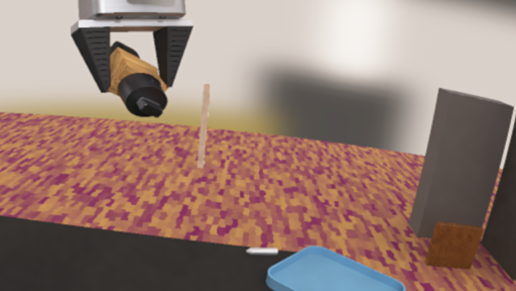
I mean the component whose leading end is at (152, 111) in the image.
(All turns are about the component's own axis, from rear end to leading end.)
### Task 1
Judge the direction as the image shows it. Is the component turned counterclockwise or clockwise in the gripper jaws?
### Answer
clockwise
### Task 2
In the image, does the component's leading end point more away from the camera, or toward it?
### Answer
toward
